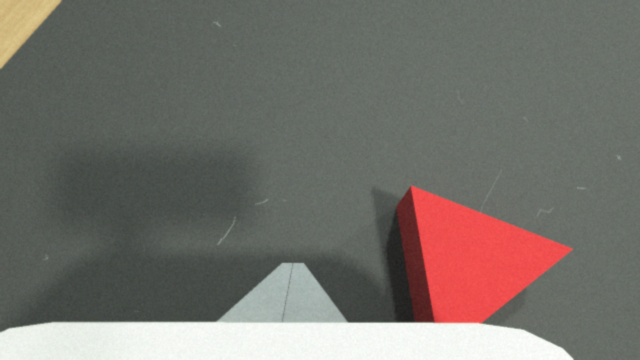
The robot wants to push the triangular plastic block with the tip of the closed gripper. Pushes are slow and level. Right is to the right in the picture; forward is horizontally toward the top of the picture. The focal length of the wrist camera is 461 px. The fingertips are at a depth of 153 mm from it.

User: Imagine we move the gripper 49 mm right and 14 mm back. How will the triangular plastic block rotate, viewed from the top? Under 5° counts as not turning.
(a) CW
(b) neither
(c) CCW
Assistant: c

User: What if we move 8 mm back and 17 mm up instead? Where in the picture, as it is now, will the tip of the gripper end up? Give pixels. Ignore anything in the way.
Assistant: (289, 299)

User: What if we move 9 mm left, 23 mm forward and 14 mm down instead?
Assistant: (272, 215)

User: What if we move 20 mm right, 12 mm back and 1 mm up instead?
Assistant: (356, 314)

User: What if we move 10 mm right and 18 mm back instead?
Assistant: (323, 332)
